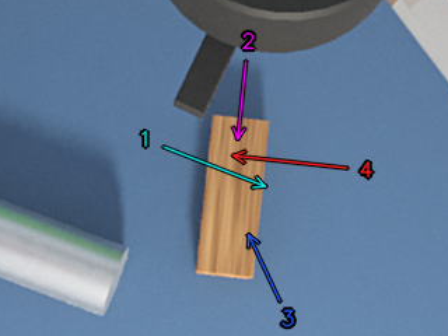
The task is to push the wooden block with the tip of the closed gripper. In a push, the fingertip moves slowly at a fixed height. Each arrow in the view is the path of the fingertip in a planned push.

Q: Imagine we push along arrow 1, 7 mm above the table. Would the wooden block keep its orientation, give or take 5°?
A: No
